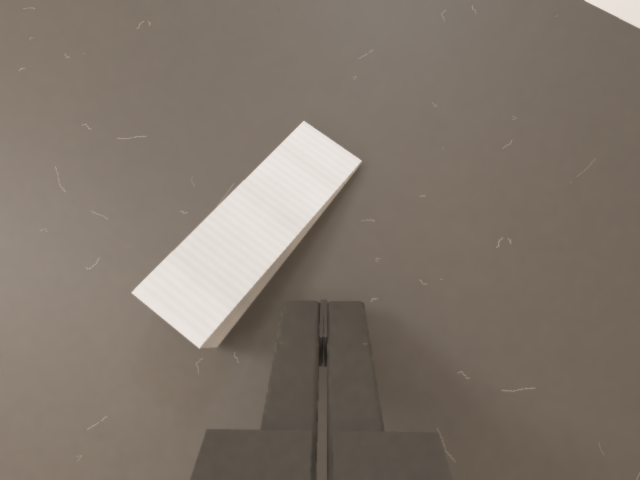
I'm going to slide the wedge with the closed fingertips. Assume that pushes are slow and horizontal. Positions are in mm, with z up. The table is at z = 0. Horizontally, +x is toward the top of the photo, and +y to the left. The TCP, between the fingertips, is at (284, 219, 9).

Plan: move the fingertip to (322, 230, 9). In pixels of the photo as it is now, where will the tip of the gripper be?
(292, 208)

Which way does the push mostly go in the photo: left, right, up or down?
up

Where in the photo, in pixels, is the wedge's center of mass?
(240, 248)

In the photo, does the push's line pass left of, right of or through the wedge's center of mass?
Right of it

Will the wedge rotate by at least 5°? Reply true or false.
true
